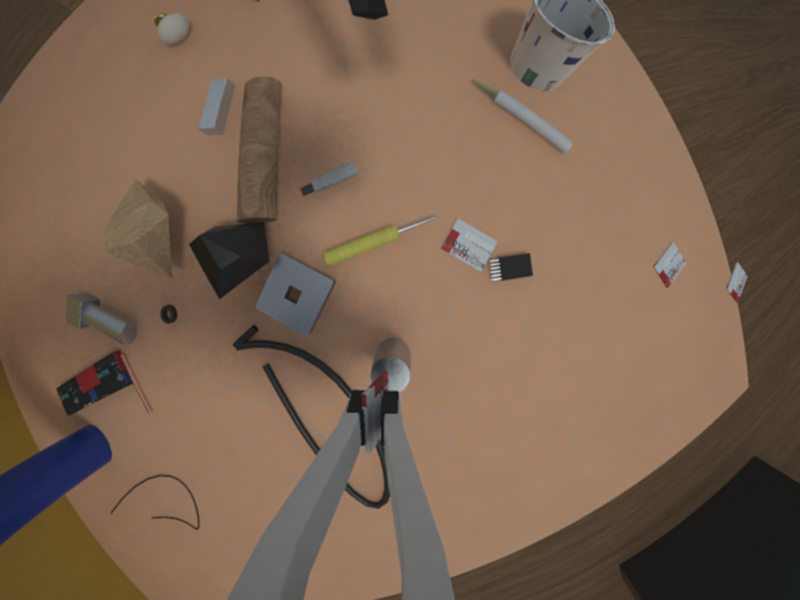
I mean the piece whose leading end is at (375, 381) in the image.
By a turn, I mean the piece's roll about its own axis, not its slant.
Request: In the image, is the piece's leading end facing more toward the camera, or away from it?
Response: toward

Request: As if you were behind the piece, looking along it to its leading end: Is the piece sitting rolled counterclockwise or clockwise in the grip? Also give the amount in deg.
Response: 19 deg counterclockwise
